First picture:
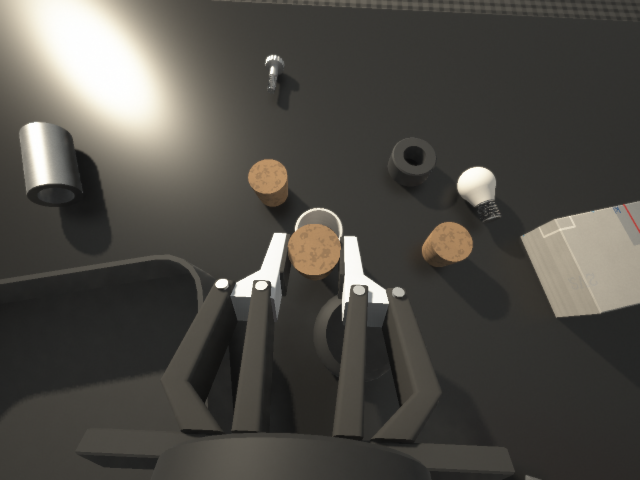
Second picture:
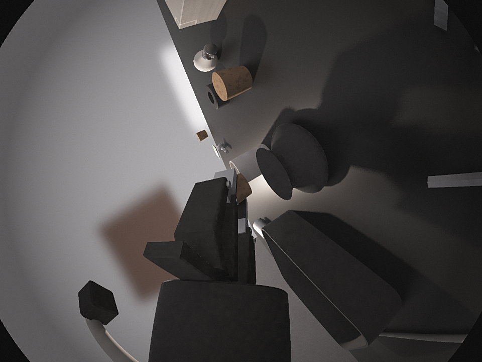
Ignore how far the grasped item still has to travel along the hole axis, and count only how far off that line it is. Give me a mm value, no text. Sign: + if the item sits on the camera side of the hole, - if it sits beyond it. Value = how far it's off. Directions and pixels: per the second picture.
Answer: 13.0
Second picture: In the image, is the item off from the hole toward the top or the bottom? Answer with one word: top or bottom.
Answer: bottom
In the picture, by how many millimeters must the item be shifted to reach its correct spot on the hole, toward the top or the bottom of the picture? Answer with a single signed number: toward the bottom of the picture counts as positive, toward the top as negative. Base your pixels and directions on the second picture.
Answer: -11.9 mm
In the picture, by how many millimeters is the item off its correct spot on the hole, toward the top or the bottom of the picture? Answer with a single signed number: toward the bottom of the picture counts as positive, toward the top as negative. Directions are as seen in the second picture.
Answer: +11.9 mm
